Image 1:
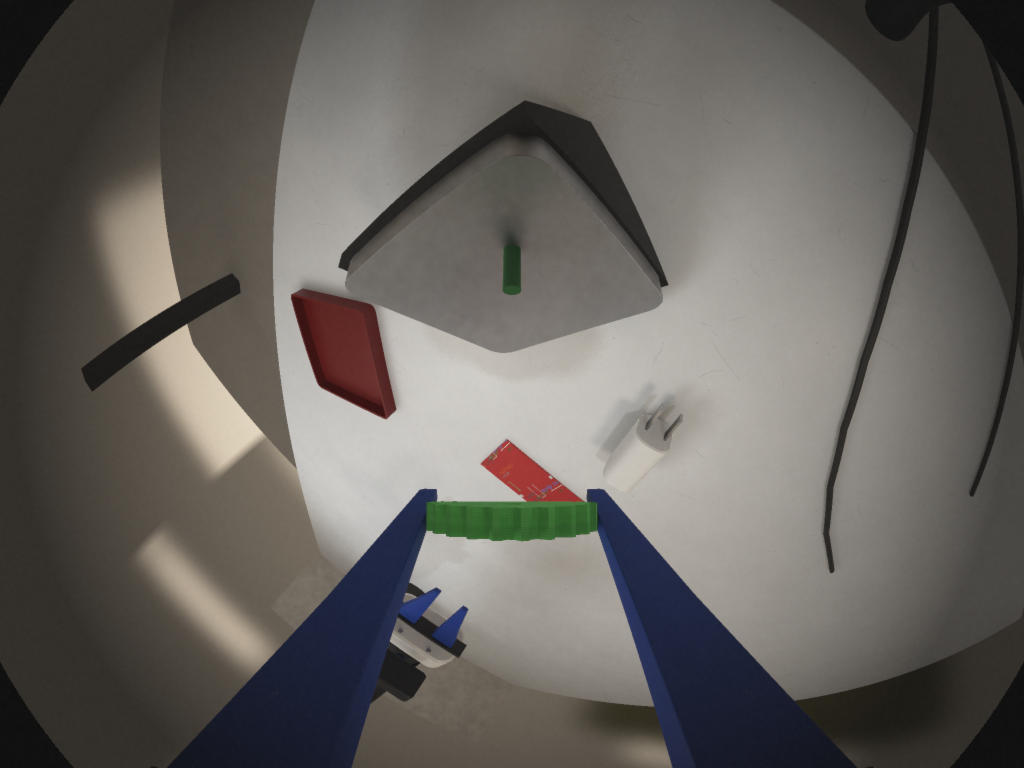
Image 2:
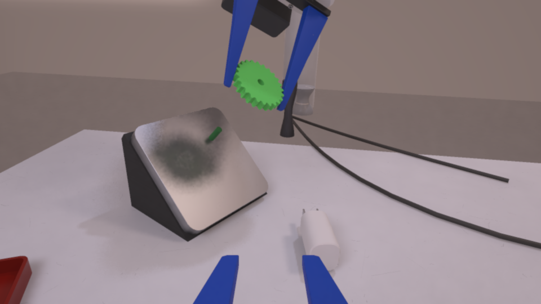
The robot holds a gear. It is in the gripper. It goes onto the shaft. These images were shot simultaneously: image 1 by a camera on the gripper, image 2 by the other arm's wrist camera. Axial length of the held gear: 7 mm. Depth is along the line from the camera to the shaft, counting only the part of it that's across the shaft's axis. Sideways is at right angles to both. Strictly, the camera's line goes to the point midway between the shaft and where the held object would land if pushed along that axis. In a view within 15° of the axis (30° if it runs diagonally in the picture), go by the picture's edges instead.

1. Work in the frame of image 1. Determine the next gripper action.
It's lined up and straight, so slide it straight on.
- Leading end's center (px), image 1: (512,503)
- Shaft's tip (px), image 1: (511,290)
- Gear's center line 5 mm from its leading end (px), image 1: (512,521)
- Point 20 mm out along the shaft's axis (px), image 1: (511,345)
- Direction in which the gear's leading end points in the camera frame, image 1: [0.00, -0.96, 0.29]
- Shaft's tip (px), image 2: (219,129)
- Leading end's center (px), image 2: (256,87)
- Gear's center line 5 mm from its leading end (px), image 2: (259,83)
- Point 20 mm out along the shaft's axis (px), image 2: (229,118)
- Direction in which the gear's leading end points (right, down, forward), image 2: [-0.56, 0.48, 0.67]
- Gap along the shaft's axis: 67.7 mm
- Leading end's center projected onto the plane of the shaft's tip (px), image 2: (219,129)
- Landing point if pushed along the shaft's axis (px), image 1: (512,290)
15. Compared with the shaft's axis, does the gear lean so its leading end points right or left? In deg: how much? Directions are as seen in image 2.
0°
